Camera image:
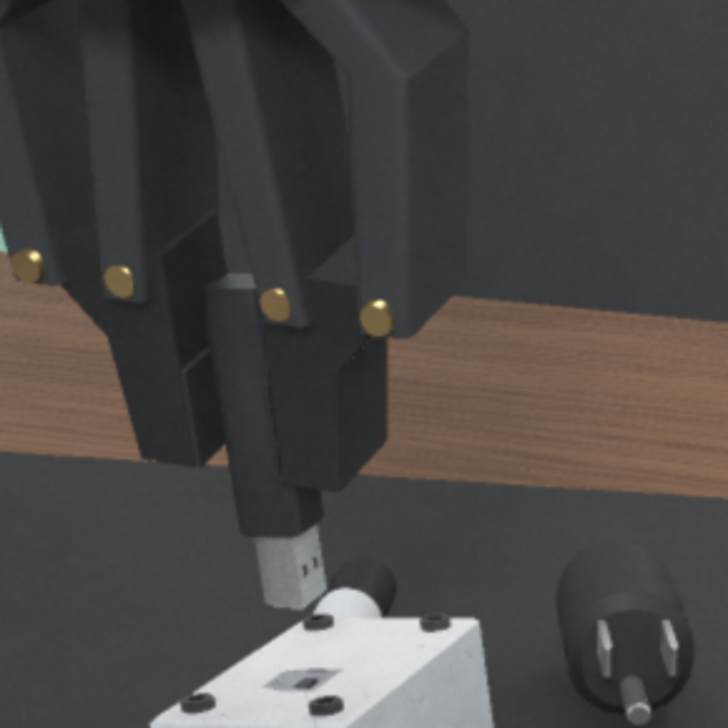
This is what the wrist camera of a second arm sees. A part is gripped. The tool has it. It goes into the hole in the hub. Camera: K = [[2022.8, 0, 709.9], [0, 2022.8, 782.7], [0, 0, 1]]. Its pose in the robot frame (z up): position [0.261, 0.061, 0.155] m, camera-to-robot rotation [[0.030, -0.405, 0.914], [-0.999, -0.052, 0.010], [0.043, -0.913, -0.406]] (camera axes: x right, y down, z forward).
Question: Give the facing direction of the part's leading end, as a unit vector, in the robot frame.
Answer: [0.04, -0.10, -0.99]

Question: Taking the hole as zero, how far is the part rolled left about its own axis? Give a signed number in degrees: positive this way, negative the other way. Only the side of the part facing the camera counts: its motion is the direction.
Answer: 0.0

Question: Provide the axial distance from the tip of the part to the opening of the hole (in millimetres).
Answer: 12.4

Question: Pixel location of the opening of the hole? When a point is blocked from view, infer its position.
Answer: (300, 679)

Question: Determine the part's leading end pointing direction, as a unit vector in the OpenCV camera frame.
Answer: [0.06, 0.89, 0.44]

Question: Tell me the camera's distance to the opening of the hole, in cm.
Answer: 32.8 cm

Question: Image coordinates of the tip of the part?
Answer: (294, 598)

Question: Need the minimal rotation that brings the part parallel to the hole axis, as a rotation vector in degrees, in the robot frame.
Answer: [-2, 4, -1]

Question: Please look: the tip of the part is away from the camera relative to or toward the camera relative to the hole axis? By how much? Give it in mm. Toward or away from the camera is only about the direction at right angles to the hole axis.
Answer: 2.7 mm away

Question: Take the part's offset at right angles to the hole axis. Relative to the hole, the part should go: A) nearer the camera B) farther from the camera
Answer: A

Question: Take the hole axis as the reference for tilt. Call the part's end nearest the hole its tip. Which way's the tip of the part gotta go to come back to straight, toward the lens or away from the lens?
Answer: Toward

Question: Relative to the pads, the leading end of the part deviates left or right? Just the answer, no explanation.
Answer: Right

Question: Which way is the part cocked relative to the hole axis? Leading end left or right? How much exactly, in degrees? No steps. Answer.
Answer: 0.5 degrees left

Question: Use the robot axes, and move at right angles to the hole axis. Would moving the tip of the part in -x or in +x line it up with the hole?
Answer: -x

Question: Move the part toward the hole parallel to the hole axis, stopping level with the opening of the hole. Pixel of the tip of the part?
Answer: (307, 673)
